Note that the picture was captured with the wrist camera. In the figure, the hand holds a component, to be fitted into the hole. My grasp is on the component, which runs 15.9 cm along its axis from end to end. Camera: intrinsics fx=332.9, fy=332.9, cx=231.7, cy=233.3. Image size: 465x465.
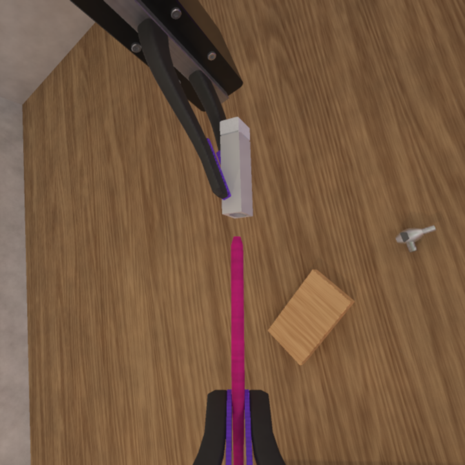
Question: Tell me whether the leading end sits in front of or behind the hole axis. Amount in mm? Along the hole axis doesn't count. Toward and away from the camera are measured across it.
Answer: Hard to tell from this view: probably between 6.0 mm in front and 4.0 mm behind. A closer look or another angle would help.
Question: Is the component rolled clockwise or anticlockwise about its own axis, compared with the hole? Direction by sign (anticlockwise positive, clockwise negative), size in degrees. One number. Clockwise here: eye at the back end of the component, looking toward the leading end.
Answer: -26
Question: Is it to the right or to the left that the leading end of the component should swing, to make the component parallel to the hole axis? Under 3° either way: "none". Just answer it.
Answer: none
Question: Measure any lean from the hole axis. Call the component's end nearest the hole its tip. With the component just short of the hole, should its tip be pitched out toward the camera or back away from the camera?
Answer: Out toward the camera
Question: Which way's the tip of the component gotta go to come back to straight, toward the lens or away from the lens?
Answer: Toward
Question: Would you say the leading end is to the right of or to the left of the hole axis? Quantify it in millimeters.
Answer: left, 0.7 mm
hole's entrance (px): (237, 215)
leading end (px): (236, 237)
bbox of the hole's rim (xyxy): [228, 213, 246, 217]
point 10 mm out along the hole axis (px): (238, 237)
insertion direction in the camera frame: [-0.03, -0.99, 0.14]
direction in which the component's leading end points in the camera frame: [0.00, -0.98, 0.19]
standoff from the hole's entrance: 10.3 mm
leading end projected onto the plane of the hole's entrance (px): (236, 214)
